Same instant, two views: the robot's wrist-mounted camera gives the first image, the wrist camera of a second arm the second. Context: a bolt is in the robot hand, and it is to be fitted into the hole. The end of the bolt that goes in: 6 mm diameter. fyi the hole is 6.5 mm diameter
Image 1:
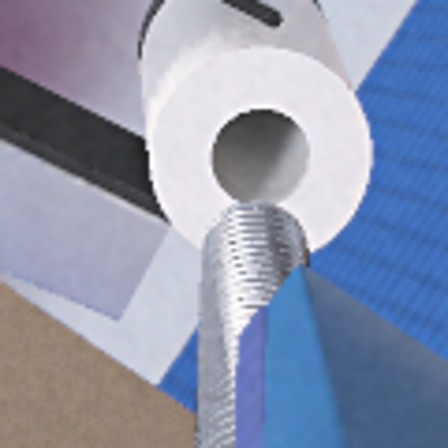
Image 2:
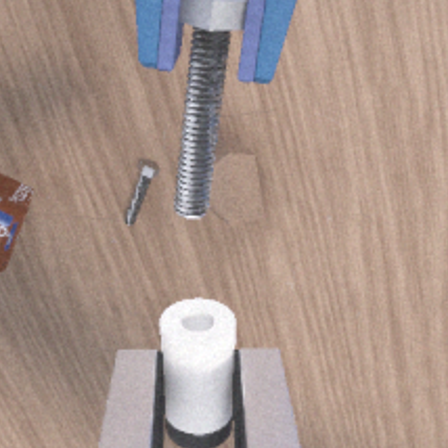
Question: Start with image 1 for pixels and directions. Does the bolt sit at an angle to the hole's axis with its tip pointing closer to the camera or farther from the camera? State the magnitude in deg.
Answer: 4 degrees closer
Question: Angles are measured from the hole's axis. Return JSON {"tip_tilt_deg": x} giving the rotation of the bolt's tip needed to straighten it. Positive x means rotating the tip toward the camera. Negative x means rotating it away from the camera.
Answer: {"tip_tilt_deg": -4}
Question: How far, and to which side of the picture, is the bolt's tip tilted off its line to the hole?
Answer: 5° to the right
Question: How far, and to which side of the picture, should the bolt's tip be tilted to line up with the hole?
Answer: 5° to the left
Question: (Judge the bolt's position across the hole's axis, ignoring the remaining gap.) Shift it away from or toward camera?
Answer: Away
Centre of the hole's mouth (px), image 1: (260, 158)
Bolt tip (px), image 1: (255, 248)
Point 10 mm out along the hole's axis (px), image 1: (272, 203)
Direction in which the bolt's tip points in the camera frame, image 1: [0.00, -0.50, 0.87]
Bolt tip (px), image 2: (190, 210)
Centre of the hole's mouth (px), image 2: (197, 321)
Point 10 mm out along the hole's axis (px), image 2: (197, 278)
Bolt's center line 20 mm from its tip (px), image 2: (203, 99)
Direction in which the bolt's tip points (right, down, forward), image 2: [-0.11, 0.80, 0.59]
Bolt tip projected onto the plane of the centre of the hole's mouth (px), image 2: (192, 331)
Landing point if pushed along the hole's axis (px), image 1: (228, 124)
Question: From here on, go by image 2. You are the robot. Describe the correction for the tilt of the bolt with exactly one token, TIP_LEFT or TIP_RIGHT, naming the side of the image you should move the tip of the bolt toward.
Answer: TIP_RIGHT
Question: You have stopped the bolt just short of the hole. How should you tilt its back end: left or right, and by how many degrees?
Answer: Left, 7°
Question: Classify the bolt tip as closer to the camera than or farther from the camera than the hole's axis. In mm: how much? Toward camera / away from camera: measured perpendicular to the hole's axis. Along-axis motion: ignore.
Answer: 3 mm closer
